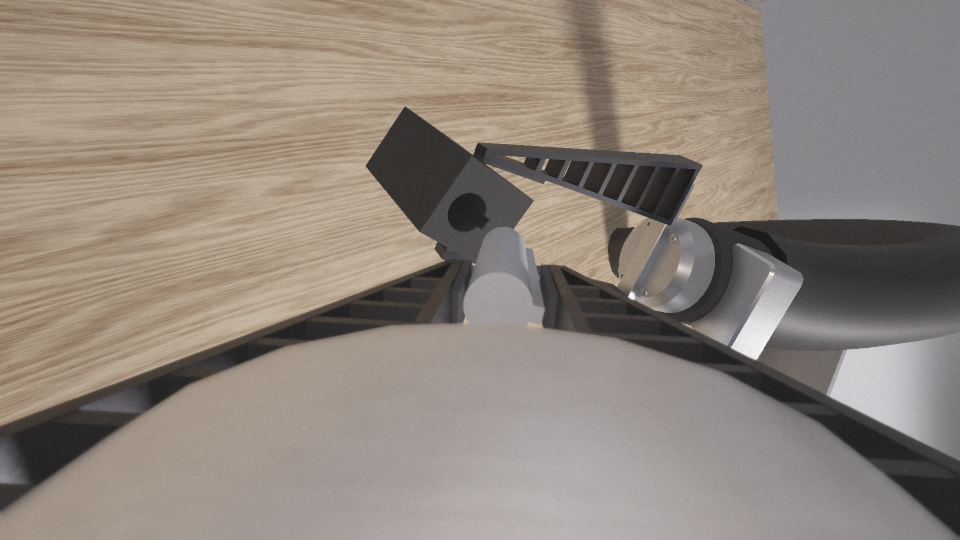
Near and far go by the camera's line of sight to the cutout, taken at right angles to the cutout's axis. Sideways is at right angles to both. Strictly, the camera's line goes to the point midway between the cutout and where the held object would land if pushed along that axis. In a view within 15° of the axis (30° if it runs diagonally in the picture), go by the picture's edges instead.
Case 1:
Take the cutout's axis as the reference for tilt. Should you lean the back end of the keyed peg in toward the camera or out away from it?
away

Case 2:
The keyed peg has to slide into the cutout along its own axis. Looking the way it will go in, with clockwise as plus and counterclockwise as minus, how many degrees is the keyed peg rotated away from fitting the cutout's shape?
-23°
